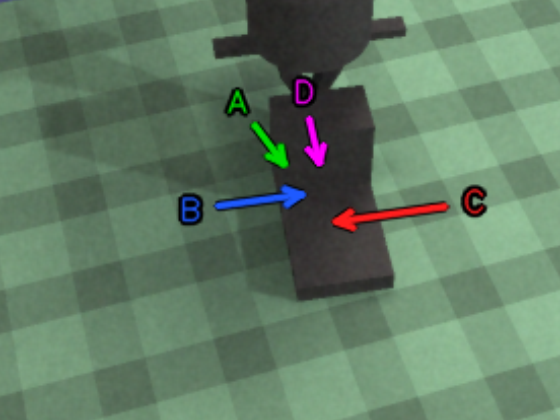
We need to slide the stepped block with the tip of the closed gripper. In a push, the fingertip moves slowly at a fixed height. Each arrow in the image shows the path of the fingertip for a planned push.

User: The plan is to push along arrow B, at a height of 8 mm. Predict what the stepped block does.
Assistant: It slides along with almost no turn.
